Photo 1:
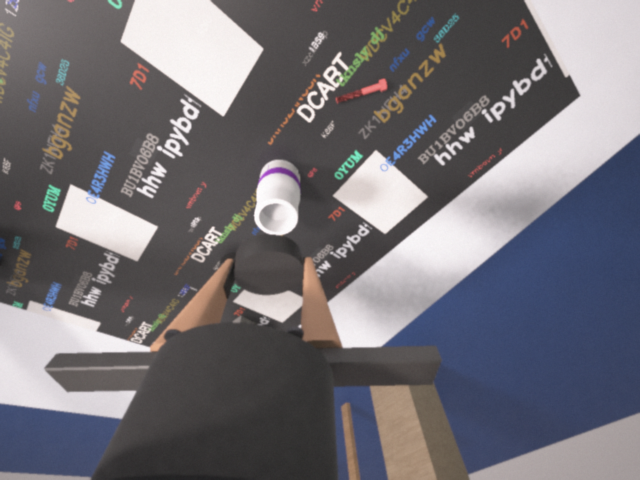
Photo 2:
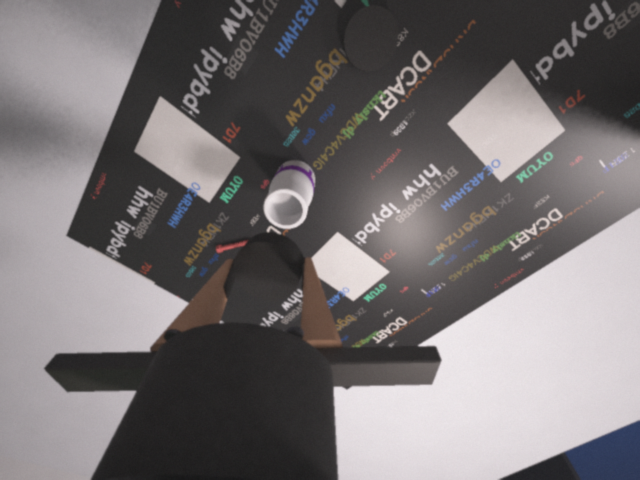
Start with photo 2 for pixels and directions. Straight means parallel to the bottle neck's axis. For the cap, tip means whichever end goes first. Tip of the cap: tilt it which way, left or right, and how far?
7° to the left

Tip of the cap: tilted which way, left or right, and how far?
7° to the right

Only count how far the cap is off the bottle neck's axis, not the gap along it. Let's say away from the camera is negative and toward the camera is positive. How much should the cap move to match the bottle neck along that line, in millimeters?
+7 mm

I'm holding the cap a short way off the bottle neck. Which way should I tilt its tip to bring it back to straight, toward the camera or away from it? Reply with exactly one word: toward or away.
toward

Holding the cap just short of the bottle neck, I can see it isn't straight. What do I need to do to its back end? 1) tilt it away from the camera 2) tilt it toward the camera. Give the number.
1

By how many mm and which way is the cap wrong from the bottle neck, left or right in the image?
3 mm right

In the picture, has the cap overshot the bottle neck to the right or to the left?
It has overshot to the right.
